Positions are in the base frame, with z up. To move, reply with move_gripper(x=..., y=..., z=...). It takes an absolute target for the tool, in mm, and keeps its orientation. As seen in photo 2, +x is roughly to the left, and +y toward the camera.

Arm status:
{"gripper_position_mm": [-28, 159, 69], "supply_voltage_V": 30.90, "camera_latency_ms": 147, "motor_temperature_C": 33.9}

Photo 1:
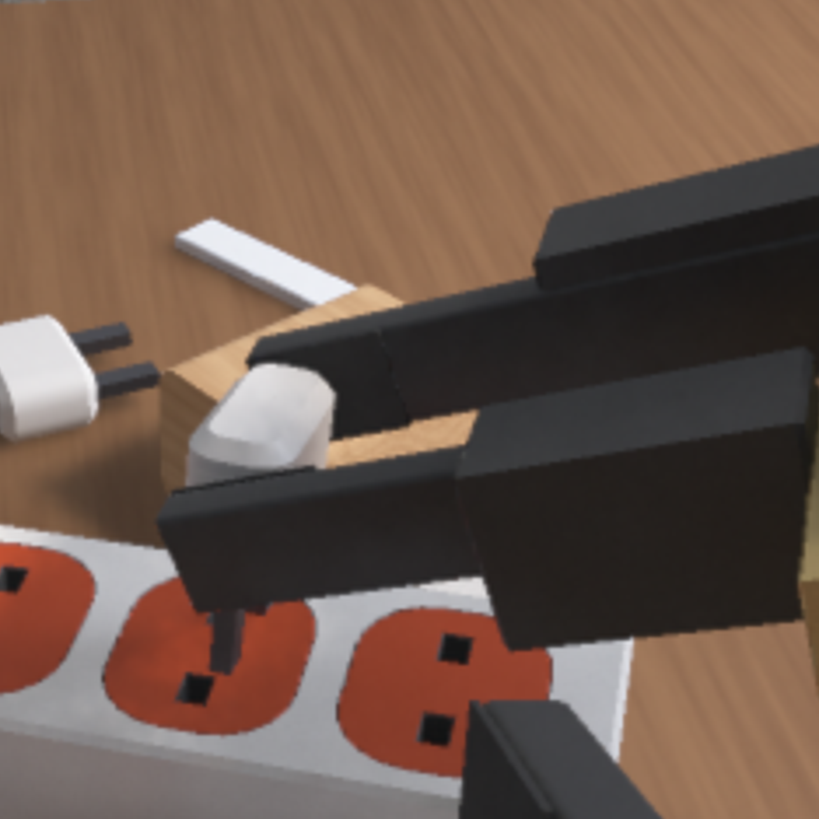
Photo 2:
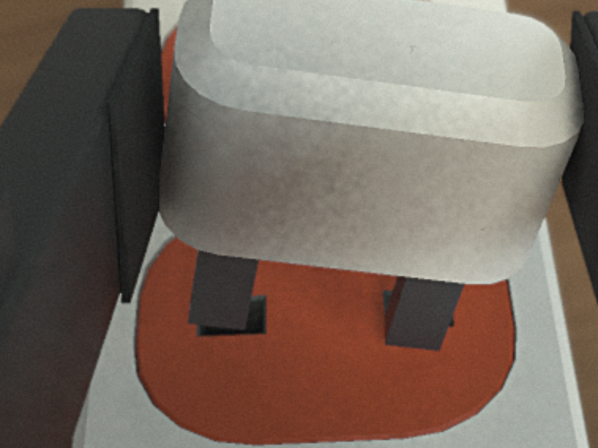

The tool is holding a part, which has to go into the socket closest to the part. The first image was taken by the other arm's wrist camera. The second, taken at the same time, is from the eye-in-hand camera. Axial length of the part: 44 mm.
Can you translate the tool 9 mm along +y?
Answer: move_gripper(x=-28, y=168, z=69)
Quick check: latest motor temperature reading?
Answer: 33.9 C
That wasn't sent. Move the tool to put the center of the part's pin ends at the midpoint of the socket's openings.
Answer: move_gripper(x=-28, y=153, z=64)
